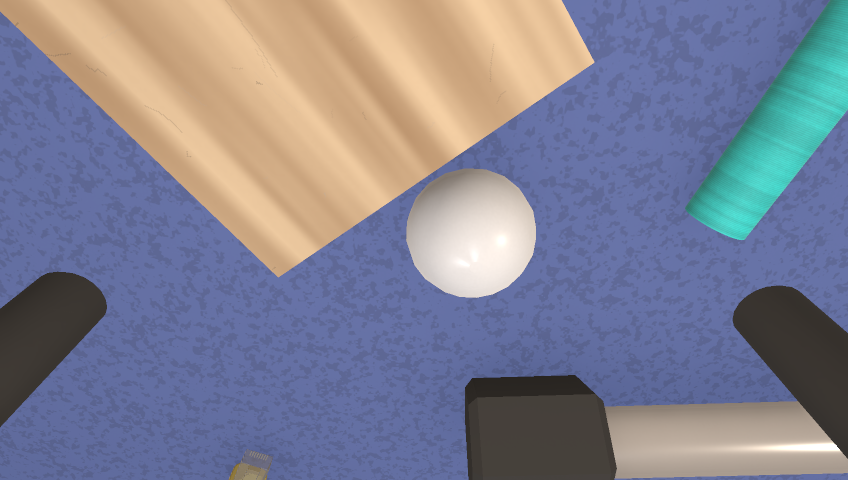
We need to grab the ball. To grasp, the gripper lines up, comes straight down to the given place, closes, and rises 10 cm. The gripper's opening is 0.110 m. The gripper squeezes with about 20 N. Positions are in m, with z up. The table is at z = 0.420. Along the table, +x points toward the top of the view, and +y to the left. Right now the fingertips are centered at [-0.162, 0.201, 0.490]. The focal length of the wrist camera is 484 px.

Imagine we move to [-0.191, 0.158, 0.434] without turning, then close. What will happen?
A finger catches its edge, and pushes it aside.

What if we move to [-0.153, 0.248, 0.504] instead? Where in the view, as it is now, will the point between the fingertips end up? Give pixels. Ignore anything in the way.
[93, 316]

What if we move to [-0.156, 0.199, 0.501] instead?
[437, 322]

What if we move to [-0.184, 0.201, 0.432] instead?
[423, 250]

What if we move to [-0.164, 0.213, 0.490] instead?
[352, 316]

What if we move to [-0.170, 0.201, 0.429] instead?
[423, 202]

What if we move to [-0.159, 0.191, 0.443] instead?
[463, 184]

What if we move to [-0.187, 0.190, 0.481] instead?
[475, 373]
